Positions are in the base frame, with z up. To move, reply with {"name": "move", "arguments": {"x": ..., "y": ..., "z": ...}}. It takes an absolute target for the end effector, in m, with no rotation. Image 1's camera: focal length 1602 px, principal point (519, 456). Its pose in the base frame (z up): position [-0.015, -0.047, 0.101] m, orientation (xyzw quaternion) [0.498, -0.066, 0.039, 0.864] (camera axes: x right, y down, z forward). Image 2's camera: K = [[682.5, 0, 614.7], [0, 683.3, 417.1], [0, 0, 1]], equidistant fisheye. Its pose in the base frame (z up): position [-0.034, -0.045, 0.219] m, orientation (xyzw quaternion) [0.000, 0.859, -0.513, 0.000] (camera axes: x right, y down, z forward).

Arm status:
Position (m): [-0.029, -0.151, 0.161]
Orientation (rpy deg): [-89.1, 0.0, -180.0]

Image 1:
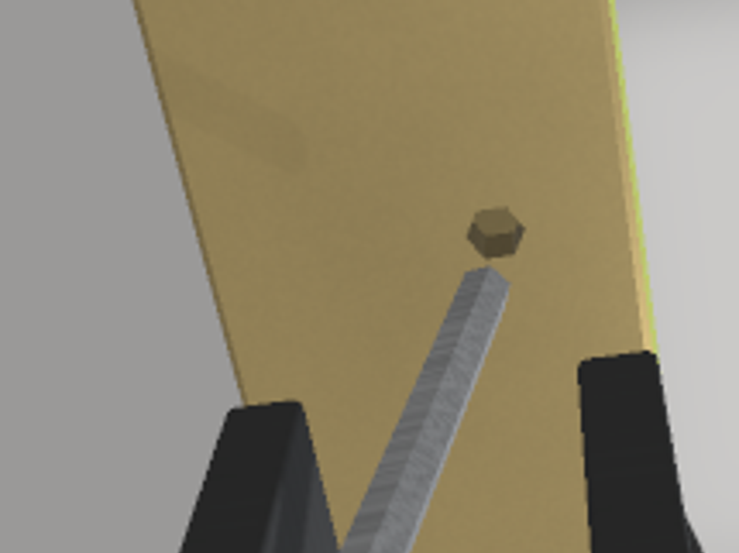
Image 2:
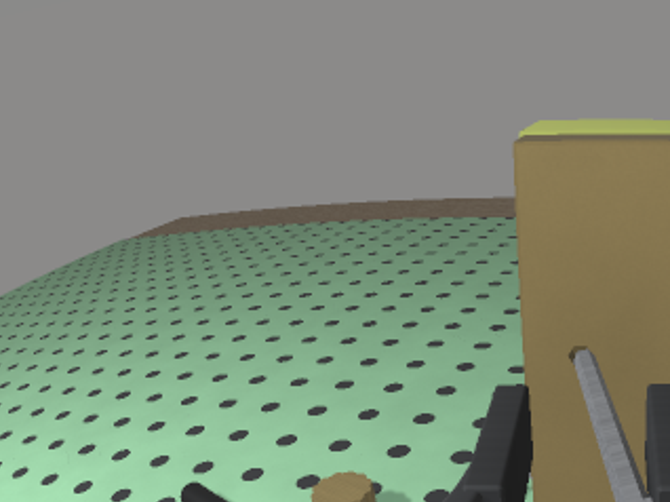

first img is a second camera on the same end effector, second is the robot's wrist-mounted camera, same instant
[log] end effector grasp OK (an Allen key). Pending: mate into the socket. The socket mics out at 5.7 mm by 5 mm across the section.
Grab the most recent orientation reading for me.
[-89.1, 0.0, -180.0]
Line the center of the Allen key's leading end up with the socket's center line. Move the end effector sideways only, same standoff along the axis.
{"name": "move", "arguments": {"x": -0.028, "y": -0.151, "z": 0.159}}
